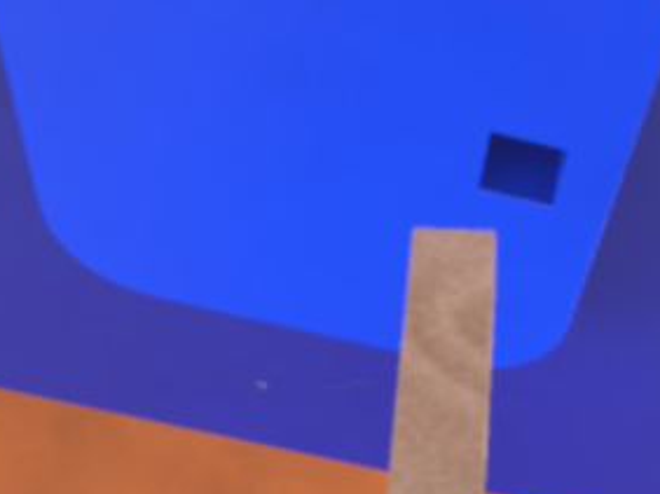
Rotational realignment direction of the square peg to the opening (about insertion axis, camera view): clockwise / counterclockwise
clockwise
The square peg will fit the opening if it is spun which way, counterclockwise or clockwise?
clockwise
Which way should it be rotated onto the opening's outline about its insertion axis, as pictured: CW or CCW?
CW
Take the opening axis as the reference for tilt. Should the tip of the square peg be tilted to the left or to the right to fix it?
The tip should be tilted to the right.
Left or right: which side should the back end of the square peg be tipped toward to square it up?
Left
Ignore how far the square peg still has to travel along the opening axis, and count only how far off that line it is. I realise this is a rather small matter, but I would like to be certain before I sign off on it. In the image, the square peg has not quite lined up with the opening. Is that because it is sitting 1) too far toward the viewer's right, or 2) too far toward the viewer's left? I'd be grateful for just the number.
2
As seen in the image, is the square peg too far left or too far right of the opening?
Too far left
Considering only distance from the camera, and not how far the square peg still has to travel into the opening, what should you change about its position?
Move it farther from the camera
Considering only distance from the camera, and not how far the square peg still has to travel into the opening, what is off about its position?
It is too close to the camera
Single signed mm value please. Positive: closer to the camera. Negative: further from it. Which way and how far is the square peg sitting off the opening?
4.5
